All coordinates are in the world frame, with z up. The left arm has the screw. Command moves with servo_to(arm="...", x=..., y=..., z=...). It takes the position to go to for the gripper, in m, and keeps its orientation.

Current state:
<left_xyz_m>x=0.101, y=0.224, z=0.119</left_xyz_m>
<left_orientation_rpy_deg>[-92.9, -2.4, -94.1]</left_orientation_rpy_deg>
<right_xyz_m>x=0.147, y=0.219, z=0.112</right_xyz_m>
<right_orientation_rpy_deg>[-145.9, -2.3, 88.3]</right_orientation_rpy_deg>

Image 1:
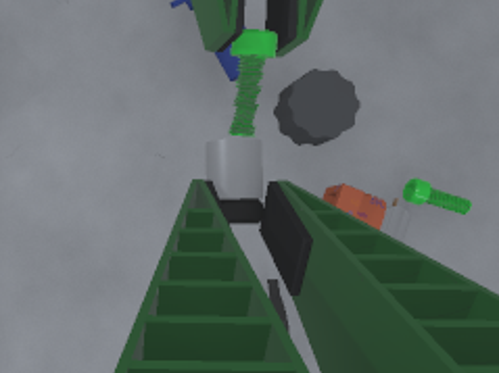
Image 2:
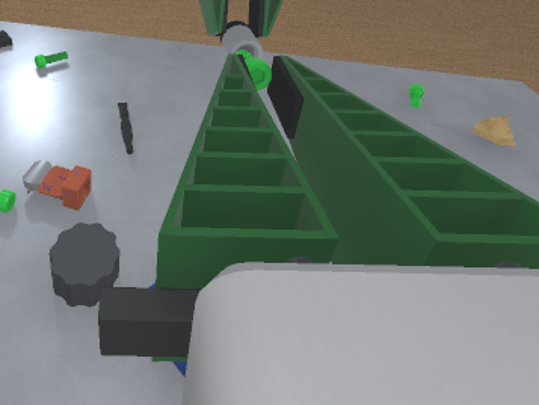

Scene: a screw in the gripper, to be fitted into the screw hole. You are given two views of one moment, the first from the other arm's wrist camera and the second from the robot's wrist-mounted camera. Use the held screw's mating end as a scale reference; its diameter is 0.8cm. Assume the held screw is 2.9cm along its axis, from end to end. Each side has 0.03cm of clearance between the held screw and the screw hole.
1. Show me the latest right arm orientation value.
[-145.9, -2.3, 88.3]
